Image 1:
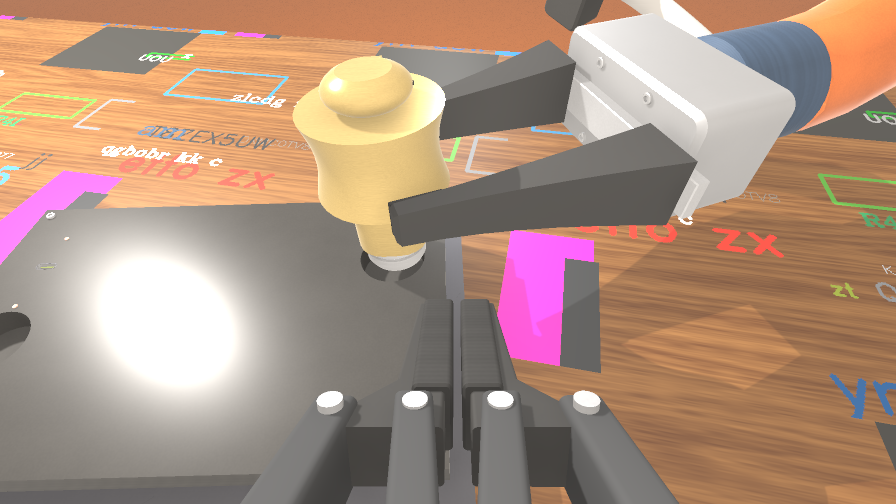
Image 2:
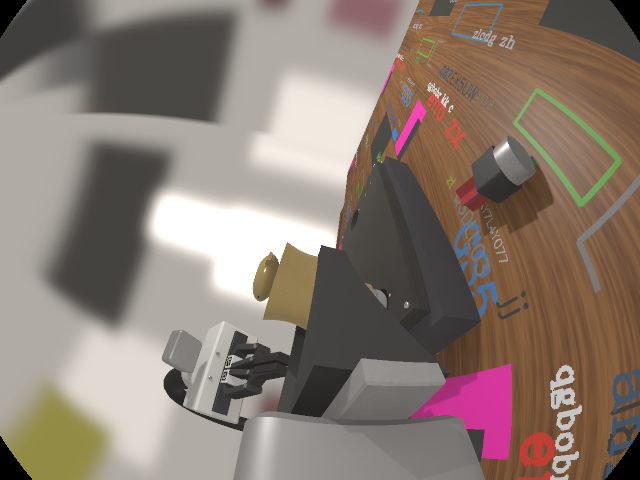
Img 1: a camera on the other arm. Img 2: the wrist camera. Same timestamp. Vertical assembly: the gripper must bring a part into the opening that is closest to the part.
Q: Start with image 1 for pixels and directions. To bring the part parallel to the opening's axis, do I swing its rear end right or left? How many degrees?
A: Right, 1.4°
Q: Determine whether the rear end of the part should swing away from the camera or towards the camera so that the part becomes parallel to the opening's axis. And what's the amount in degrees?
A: Towards, 2.6°
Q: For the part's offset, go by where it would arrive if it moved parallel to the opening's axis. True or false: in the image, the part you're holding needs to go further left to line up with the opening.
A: True
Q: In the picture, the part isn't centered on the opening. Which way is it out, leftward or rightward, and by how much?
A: Rightward, 2.8 mm
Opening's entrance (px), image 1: (392, 256)
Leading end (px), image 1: (397, 251)
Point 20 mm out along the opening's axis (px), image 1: (387, 227)
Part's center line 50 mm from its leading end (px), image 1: (381, 165)
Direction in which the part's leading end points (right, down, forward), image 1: [0.05, 0.70, 0.71]
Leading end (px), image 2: (378, 309)
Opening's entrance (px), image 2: (378, 308)
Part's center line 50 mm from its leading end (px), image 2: (312, 292)
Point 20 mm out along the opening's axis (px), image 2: (353, 303)
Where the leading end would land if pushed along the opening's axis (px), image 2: (379, 310)
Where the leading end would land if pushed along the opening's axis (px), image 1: (398, 253)
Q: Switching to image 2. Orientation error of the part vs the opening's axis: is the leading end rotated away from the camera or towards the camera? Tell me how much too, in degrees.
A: Away, 0.8°
